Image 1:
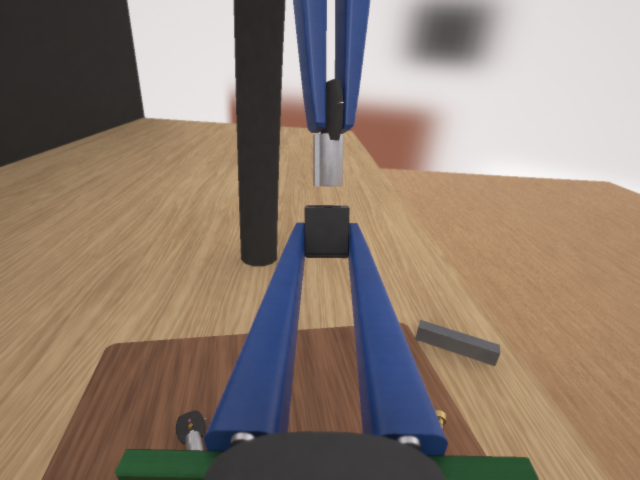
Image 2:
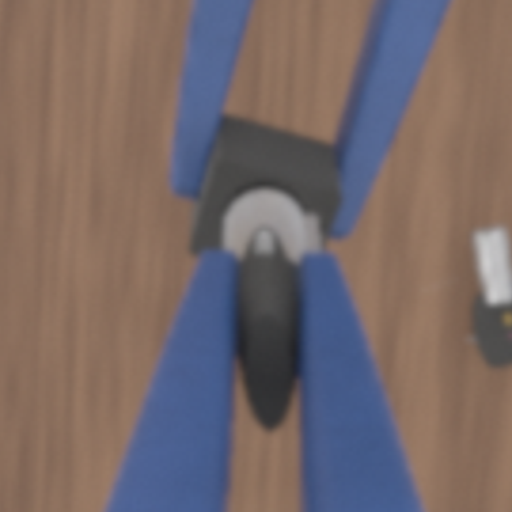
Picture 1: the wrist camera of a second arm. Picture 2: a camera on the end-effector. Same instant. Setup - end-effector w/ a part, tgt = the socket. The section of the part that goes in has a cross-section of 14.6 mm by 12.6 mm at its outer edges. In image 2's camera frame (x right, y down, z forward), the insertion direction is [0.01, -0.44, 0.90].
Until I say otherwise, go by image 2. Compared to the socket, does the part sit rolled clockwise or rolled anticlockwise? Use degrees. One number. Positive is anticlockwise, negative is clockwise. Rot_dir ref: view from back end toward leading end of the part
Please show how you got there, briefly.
Across its leading end, its midline runs from (220, 227) to (308, 224)
Matched to the socket, that would run from (222, 214) to (306, 237)
So it's rolled about 19° anticlockwise
Final answer: 19
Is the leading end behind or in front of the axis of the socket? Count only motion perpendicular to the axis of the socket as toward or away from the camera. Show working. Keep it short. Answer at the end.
Image 2: leading end at (264, 225), socket at (264, 224)
Image 1: leading end at (330, 186), socket at (327, 206)
Let g be the gap along the axis, d the offset away from image 2's camera, and s the offset to the right in image 2
s ≈ 0.0 mm
In image 2 it looks 0.2 mm out along the axis: 0.39 g + 0.92 d = 0.2
In image 1 it looks 9.9 mm out along the axis: 1.0 g + 0.07 d - 0.02 s = 9.9
Solving: g = 10.2 mm, d = -4.1 mm
Final answer: In front
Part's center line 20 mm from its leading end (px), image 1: (330, 144)
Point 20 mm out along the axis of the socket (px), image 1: (327, 166)
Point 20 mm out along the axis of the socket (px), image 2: (266, 276)
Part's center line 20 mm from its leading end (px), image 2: (266, 280)
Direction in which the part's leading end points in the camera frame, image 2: [0.01, -0.44, 0.90]
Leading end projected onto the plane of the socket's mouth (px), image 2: (264, 201)
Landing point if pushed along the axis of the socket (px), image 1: (329, 207)
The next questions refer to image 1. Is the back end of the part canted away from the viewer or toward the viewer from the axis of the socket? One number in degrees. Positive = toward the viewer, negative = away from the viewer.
0
